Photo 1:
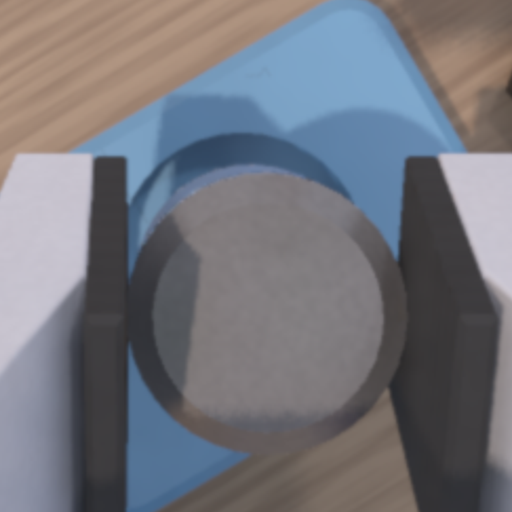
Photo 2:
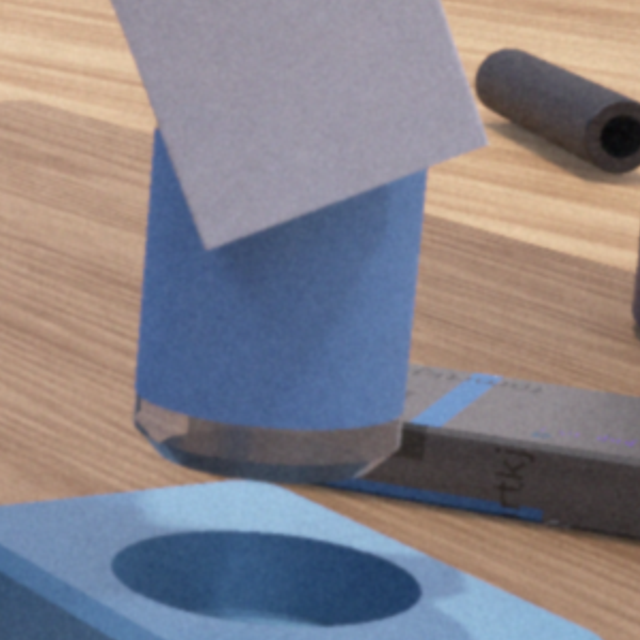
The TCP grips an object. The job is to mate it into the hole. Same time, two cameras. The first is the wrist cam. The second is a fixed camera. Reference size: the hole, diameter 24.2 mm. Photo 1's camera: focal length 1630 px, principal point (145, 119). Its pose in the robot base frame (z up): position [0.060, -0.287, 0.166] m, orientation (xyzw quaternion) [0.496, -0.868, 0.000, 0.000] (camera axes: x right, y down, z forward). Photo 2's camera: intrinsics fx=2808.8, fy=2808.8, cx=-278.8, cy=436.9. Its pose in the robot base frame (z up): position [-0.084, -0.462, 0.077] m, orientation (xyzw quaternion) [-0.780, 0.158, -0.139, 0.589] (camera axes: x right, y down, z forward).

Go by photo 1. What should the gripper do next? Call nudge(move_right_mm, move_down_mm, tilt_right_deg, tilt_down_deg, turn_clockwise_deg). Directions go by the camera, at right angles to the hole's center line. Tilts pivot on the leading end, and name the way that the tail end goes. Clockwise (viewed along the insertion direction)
nudge(-0.1, -1.0, 1, 0, 0)
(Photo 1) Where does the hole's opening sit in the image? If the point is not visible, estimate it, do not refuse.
(242, 257)
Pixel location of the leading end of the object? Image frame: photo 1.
(249, 276)
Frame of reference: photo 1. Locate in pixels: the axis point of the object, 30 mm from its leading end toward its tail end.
(266, 315)
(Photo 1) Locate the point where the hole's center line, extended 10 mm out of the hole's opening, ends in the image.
(248, 266)
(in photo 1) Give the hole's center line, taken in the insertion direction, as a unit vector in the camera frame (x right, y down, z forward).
[0.00, 0.00, 1.00]
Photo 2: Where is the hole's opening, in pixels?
(265, 576)
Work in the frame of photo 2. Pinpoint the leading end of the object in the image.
(263, 456)
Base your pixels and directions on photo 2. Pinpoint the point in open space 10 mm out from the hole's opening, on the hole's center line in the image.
(275, 454)
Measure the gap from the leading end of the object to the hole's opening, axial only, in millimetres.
9.8 mm
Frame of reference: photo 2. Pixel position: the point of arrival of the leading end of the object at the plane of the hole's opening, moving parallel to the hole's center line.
(252, 575)
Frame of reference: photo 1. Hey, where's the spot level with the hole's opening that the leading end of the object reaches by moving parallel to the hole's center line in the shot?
(242, 266)
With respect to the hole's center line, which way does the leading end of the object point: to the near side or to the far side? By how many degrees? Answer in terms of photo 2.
near side, 1°
